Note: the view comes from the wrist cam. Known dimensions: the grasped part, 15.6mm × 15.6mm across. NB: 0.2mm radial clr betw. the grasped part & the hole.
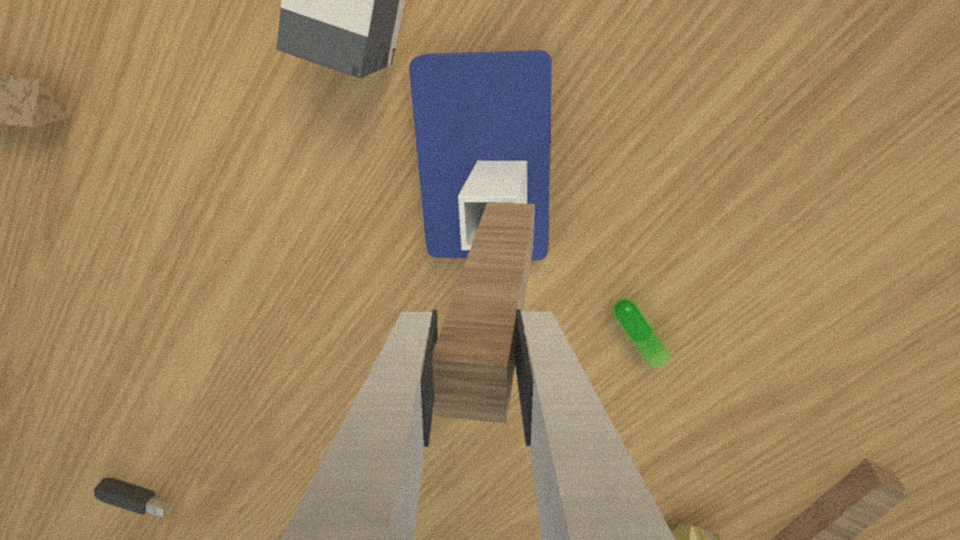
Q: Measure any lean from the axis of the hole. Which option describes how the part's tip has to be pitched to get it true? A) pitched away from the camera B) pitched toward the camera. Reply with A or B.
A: A
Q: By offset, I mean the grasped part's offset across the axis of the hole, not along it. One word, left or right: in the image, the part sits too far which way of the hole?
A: right
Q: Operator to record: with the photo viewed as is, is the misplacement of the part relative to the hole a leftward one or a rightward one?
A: Rightward
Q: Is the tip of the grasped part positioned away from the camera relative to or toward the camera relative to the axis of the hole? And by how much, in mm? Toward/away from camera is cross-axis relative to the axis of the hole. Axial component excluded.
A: 2.6 mm toward
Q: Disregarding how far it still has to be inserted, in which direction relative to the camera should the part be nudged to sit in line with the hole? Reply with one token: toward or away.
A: away
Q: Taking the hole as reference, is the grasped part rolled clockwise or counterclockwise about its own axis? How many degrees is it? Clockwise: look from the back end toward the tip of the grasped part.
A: 2° clockwise
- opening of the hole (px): [488, 224]
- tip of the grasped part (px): [510, 224]
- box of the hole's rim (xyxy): [463, 201, 512, 246]
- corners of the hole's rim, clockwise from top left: [463, 201], [511, 202], [512, 246], [466, 245]
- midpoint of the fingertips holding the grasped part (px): [476, 336]
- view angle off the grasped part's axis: 26°
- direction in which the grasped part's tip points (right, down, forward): [0.15, -0.50, 0.85]
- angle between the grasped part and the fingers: 13°
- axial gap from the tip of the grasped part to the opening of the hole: 0.5 mm
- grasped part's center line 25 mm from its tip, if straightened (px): [502, 256]
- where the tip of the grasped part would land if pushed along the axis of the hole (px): [510, 224]
